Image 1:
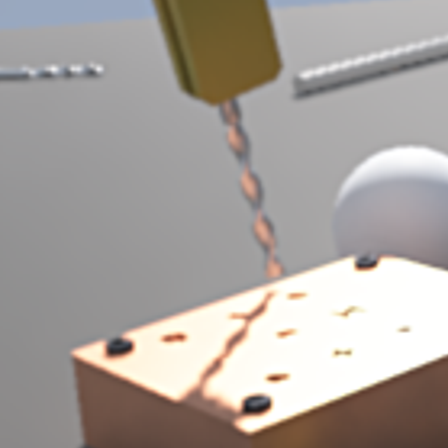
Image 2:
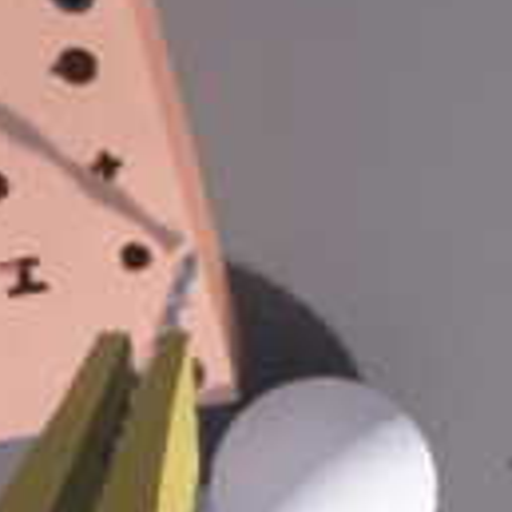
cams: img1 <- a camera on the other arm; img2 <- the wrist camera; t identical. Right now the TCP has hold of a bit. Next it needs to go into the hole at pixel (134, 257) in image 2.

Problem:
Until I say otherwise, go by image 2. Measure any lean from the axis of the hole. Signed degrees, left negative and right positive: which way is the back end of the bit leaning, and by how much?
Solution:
-6°
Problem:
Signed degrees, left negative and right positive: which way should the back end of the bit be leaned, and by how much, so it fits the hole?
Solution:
+6°
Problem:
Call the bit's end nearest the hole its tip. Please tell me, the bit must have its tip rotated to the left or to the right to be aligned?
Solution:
To the left.
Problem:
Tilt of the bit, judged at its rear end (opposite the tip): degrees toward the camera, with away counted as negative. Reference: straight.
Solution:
11°
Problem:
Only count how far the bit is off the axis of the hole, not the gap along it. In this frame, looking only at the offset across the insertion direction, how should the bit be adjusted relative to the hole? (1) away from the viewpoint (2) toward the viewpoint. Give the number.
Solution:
1
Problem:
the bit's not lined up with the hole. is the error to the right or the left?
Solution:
to the right
